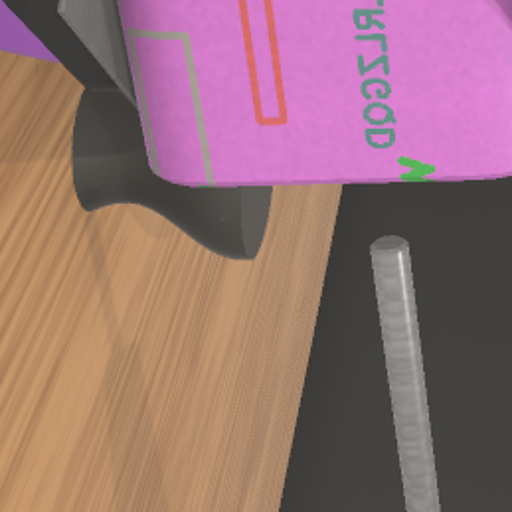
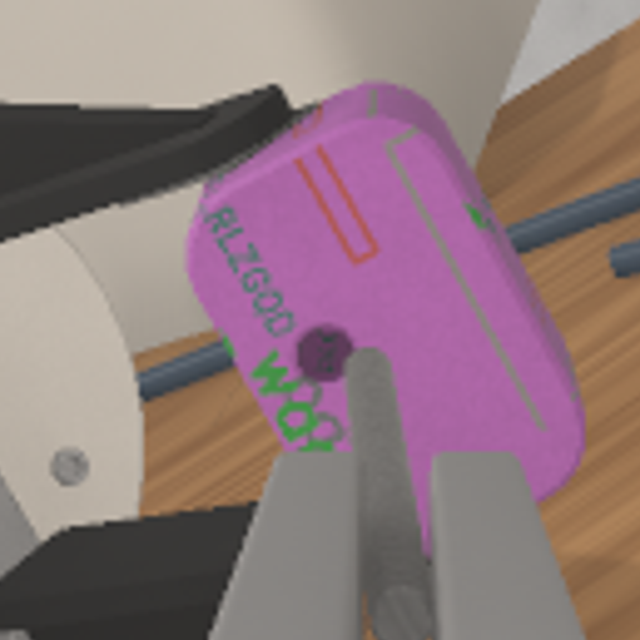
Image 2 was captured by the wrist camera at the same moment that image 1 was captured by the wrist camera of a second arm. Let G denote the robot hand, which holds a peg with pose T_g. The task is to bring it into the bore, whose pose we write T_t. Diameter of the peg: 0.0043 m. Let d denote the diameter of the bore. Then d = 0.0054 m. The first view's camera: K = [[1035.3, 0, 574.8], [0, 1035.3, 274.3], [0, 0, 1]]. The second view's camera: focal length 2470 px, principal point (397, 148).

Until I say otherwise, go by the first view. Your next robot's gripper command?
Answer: Tilt the peg's back end 3.4° toward the viewer, pivoting on its tip. Move the peg 0.8 mm to the left and 4.6 mm toward the viewer. Then push it straight in.
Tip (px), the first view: (388, 242)
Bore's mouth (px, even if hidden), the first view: (373, 159)
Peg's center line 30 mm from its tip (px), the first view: (416, 453)
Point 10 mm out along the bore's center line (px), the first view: (382, 247)
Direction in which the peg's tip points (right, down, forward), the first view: [-0.03, -0.87, -0.48]
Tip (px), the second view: (367, 369)
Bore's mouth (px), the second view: (325, 356)
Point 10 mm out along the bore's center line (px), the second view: (322, 388)
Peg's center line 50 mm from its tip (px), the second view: (393, 549)
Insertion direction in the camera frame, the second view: [0.00, -0.20, 0.98]
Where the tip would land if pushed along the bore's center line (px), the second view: (369, 333)
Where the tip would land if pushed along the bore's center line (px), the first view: (379, 145)
